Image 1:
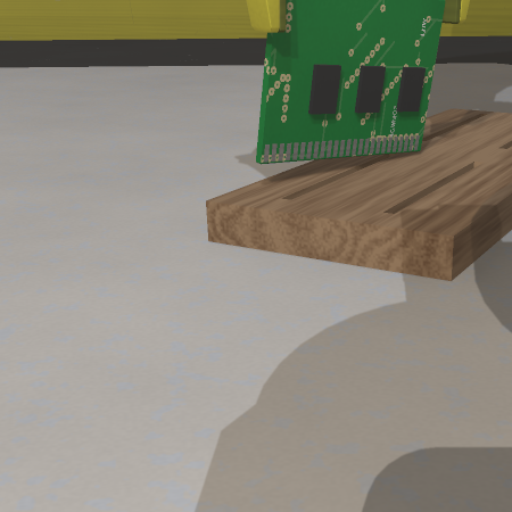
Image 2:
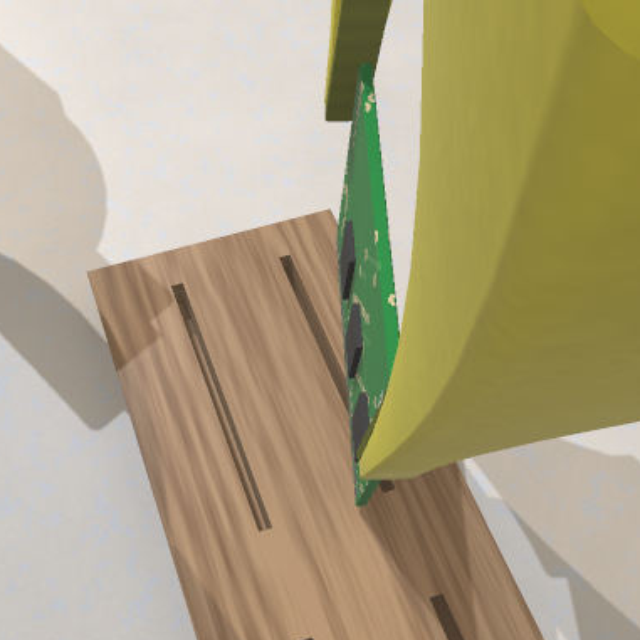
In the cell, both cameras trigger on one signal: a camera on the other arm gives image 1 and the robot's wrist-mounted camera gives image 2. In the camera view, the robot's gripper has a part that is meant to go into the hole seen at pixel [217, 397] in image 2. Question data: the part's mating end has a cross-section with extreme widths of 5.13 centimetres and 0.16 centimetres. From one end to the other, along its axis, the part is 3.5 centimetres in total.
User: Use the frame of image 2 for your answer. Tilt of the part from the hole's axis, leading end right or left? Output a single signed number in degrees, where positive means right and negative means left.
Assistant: +5
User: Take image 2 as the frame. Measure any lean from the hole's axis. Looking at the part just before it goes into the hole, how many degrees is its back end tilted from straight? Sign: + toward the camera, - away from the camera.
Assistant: +6°
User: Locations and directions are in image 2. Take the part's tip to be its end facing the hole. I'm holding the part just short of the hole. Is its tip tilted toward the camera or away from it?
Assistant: Away from the camera.
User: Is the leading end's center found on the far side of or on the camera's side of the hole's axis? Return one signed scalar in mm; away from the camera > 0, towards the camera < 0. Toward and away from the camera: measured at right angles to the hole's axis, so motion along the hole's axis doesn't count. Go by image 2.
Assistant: +9.0
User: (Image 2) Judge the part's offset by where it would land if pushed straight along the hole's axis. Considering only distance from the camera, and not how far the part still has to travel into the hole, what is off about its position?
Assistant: It is too far from the camera
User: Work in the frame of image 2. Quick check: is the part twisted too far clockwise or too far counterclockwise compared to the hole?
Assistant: clockwise
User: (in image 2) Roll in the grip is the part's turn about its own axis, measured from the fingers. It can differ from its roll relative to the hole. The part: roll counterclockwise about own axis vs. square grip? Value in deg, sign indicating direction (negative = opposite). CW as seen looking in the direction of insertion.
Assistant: 0
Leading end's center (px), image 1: (345, 156)
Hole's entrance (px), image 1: (439, 184)
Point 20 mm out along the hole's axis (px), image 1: (443, 86)
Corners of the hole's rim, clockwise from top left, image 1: (382, 212), (474, 161), (483, 162), (394, 213)
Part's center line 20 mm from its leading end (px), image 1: (357, 64)
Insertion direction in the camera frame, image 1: [-0.01, 0.91, 0.41]
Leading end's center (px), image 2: (349, 365)
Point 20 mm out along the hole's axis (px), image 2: (216, 330)
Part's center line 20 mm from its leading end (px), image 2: (365, 301)
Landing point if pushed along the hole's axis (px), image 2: (346, 375)
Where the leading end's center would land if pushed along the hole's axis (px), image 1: (345, 170)
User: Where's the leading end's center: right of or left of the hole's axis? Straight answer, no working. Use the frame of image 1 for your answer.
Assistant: Left
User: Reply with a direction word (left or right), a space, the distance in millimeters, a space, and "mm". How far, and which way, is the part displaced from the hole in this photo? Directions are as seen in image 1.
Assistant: left 20.5 mm
